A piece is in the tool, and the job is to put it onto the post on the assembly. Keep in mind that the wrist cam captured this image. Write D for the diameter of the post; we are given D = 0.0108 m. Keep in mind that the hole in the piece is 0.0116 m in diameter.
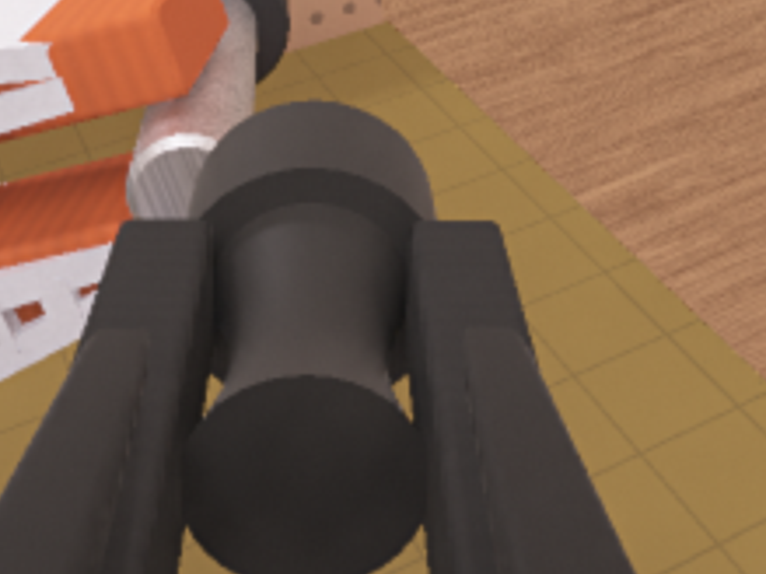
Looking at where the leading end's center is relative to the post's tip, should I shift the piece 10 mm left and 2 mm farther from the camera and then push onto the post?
No. Swing the piece's rear end 2° right, pivoting on its leading end. Then make that move, and push it straight on.
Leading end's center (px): [312, 211]
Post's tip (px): [188, 195]
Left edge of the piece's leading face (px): [191, 206]
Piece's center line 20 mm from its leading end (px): [309, 348]
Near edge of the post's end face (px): [189, 146]
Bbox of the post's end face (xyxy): [134, 146, 241, 243]
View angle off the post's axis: 26°
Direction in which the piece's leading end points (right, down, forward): [-0.04, -0.30, 0.95]
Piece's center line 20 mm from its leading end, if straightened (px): [322, 348]
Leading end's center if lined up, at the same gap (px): [182, 232]
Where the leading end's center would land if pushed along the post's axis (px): [310, 176]
